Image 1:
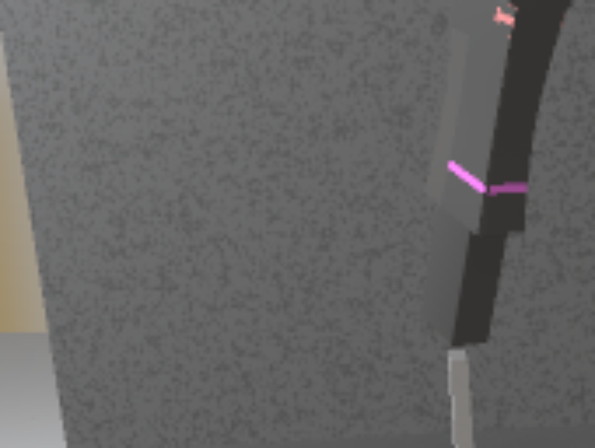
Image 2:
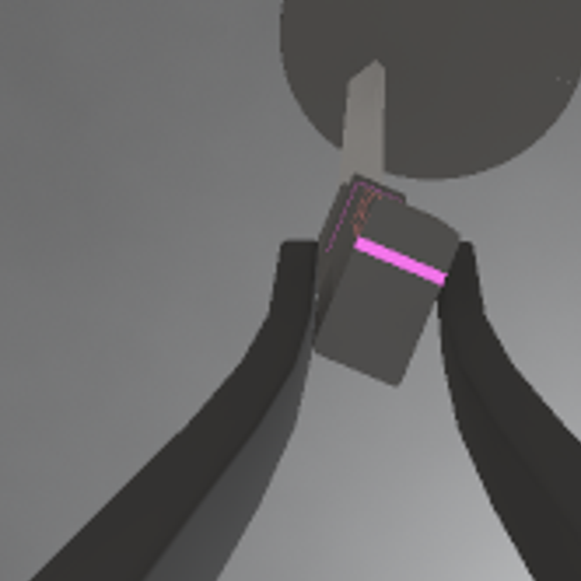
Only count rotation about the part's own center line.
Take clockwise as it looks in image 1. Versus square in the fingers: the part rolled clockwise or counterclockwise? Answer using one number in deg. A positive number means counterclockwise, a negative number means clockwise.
-23
